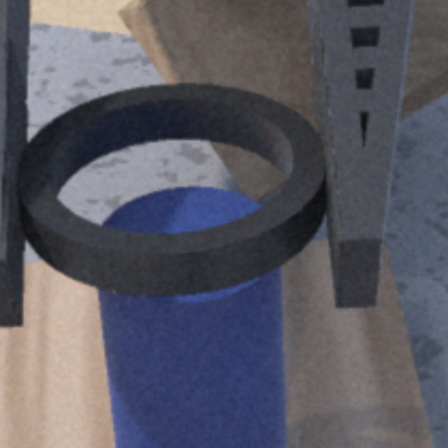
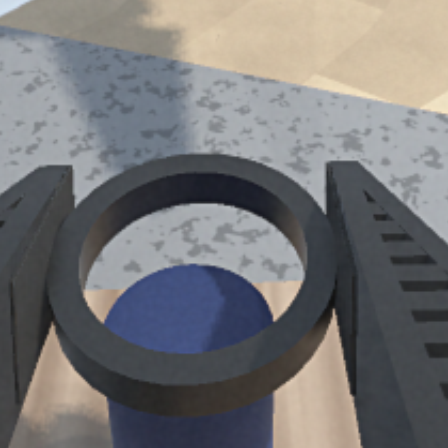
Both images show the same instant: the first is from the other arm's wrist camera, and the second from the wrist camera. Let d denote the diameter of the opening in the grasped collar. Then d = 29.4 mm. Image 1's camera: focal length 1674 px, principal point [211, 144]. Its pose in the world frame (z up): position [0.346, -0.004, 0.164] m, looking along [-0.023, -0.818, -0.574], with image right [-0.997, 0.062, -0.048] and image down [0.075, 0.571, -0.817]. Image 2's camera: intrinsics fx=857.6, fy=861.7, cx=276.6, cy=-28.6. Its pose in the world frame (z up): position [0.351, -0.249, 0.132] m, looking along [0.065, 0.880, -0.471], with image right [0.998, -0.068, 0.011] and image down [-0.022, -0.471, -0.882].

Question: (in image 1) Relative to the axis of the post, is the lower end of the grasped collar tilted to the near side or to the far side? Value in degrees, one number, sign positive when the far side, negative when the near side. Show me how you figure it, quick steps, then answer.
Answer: Lower end at [173, 204]
10 mm back along its center line: [168, 135]
If it were straight, that would be at [168, 137]
The difference has a component of 2.0 px to the far side
At about 4.79 px/mm, that's 2.0 / 4.79 = 0.4 mm
Its top leans asin(0.4 / 10) = 2° that way, so its lower end points to the near side
Answer: -2
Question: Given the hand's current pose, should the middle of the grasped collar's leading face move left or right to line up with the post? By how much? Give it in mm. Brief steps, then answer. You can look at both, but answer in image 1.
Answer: Lower end at [173, 204], post at [186, 241]
Gap along the axis ≈ 7.1 mm
Pushed straight on, it lands at [177, 249]
Its miss has a component of 10.0 px left
Scale that way ≈ 8.04 px/mm
Offset = 10.0 / 8.04 = 1.2 mm
Answer: 1.2 mm right
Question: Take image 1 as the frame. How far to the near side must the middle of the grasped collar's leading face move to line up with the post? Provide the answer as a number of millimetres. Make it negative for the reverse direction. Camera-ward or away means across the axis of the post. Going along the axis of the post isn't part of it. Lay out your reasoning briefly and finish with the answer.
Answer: Image 1: lower end at [173, 204], post at [186, 241]
Image 2: lower end at [195, 285], post at [188, 330]
Let g be the gap along the axis, d the offset away from image 1's camera, and s the offset to the right in image 1
s ≈ -1.2 mm
In image 1 it looks 4.7 mm out along the axis: 0.78 g + 0.62 d = 4.7
In image 2 it looks 5.5 mm out along the axis: 0.64 g - 0.77 d + 0.05 s = 5.5
Solving: g = 7.1 mm, d = -1.3 mm
Answer: -1.3
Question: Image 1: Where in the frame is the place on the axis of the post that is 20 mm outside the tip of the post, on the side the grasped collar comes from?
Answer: [177, 109]
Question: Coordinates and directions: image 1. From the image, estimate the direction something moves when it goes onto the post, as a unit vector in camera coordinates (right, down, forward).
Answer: [0.05, 0.82, 0.57]
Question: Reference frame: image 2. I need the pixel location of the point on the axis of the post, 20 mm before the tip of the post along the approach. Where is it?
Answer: [182, 220]
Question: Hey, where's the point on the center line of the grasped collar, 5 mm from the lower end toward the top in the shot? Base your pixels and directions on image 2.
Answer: [194, 259]
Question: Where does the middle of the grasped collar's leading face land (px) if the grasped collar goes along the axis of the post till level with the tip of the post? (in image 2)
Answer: [197, 321]
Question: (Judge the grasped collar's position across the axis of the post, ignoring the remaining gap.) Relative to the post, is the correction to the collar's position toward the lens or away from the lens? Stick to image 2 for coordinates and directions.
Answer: Toward the lens
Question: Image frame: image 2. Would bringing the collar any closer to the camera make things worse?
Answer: No
